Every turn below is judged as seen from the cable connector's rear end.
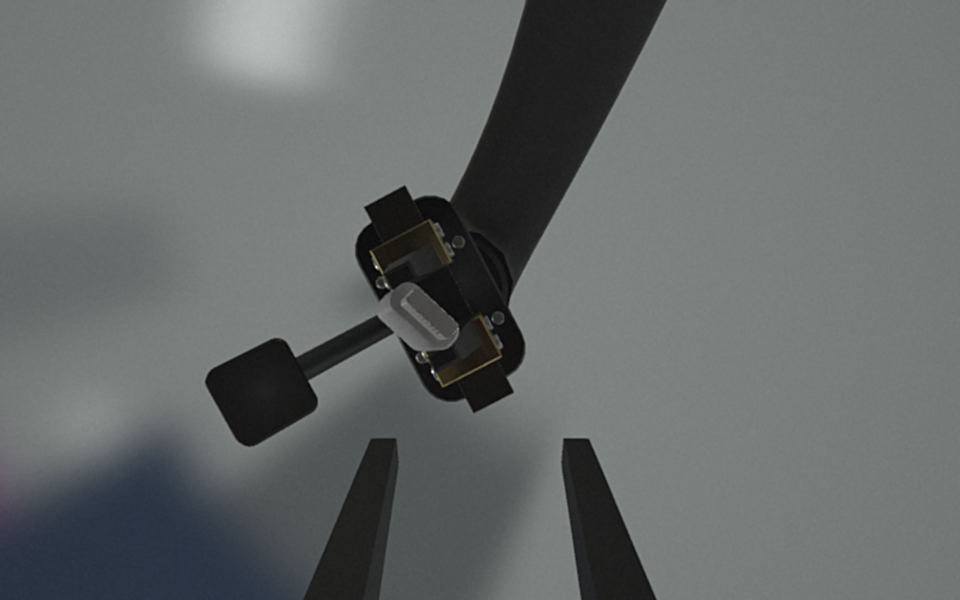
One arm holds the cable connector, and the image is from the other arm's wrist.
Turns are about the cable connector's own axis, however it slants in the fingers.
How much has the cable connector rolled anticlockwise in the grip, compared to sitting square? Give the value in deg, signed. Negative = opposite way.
-20

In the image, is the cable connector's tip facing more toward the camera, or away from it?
toward

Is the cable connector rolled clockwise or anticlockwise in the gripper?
clockwise
